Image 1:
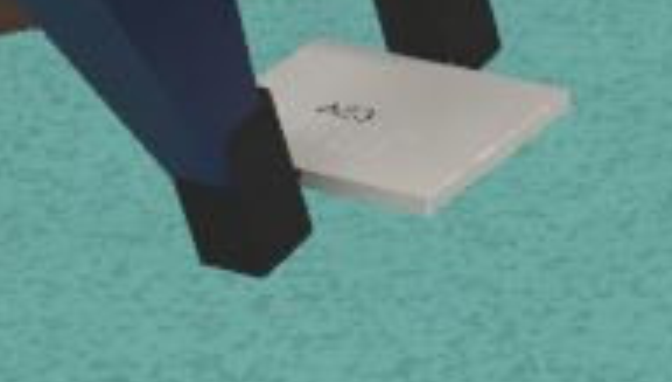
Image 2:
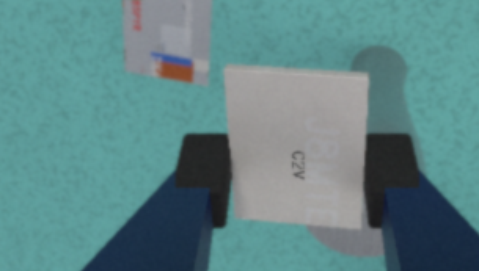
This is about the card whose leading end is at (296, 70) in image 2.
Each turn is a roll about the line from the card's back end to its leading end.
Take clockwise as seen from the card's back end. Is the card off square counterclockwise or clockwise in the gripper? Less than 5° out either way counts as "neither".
counterclockwise
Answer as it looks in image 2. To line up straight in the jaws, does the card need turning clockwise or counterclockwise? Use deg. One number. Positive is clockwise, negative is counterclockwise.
-9
